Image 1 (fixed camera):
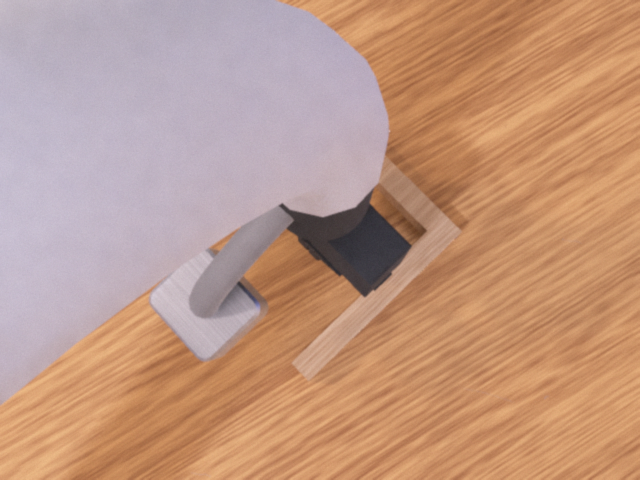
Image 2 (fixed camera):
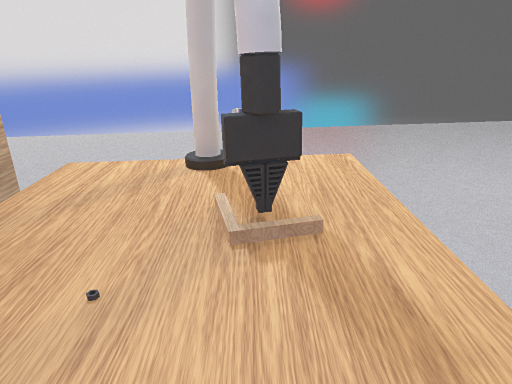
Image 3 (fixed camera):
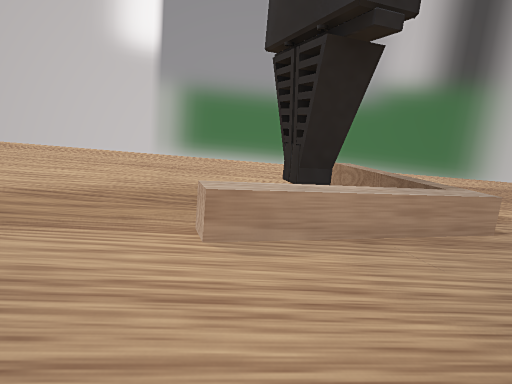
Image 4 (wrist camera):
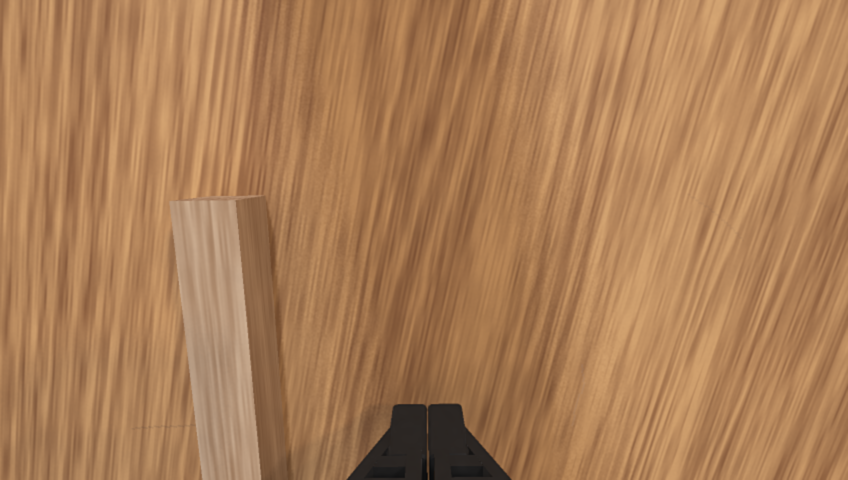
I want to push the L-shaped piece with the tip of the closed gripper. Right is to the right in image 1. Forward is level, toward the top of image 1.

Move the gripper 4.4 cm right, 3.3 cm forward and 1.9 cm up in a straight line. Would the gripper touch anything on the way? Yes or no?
No
